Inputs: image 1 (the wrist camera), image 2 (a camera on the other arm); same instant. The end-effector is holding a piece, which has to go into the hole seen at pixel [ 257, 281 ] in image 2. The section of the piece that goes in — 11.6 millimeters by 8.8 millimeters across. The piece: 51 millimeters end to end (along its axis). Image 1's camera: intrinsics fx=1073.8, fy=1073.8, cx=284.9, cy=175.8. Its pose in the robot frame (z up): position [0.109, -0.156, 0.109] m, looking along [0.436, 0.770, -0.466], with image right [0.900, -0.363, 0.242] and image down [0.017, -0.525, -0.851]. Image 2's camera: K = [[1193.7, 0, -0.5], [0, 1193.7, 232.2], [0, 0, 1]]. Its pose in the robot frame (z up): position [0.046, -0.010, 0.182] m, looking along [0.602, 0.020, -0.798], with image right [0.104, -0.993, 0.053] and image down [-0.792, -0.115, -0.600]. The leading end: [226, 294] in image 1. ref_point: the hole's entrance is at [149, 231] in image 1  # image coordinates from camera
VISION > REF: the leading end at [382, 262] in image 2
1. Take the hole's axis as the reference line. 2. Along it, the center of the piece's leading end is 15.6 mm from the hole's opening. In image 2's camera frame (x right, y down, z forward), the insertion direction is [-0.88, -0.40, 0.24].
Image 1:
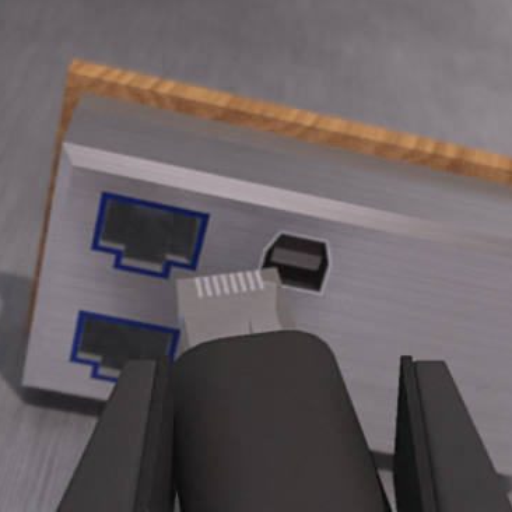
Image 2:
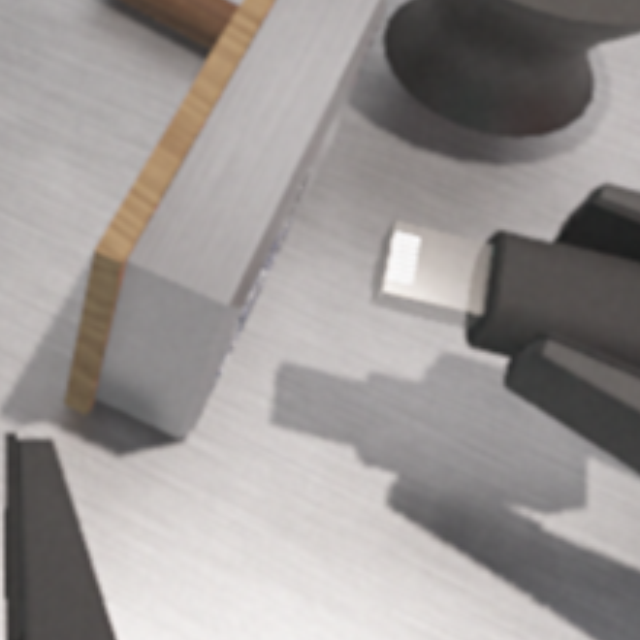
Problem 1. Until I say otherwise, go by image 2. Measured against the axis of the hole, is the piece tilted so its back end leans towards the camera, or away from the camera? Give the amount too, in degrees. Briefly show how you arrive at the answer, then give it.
If it were straight, the piece would be seen about 93° from end-on
It's seen about 101° from end-on
Its back end leans 101 - 93 = 8° away from the camera, so its leading end points towards the camera
Answer: away, 8°

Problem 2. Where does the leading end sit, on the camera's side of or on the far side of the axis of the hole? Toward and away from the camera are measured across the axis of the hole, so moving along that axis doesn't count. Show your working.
Image 2: leading end at [382, 262], hole at [257, 281]
Image 1: leading end at [226, 294], hole at [149, 231]
Let g be the gap along the axis, d the offset away from image 2's camera, and s the offset downward in image 2
s ≈ -10.1 mm
In image 2 it looks 15.7 mm out along the axis: 1.0 g + 0.03 d = 15.7
In image 1 it looks 5.5 mm out along the axis: 0.54 g + 0.66 d + 0.52 s = 5.5
Solving: g = 15.6 mm, d = 3.5 mm
Answer: far side

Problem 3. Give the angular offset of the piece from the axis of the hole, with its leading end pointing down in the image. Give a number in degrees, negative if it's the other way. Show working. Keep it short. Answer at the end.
Leading end at [382, 262]
30 mm back along its center line: [583, 313]
If it were straight, that would be at [579, 346]
The difference has a component of 32.7 px up in the image
At about 6.82 px/mm, that's 32.7 / 6.82 = 4.8 mm
Its back end leans asin(4.8 / 30) = 9° that way, so its leading end points down in the image
Answer: 9

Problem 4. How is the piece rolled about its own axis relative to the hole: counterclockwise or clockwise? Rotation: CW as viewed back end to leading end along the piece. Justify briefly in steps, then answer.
Across its leading end, its midline runs from [376, 297] to [387, 229]
Matched to the hole, that would run from [378, 293] to [385, 233]
So it's rolled about 14° counterclockwise
Answer: counterclockwise

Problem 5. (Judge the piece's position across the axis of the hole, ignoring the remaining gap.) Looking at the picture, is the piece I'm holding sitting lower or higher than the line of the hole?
higher
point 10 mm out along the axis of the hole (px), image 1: [141, 275]
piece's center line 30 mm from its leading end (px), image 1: [277, 489]
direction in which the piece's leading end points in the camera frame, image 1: [-0.20, -0.52, 0.83]
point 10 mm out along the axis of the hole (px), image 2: [319, 309]
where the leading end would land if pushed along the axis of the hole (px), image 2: [285, 222]
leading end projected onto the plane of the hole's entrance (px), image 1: [232, 225]

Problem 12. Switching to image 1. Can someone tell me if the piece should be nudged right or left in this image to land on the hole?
It should be nudged left.

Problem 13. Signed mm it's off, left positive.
-10.4 mm

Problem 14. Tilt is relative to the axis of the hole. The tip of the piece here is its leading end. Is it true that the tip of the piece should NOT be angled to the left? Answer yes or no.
yes

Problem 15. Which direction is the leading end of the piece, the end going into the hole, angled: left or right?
left

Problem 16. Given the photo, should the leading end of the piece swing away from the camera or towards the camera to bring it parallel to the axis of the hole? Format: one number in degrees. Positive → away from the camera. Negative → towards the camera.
1
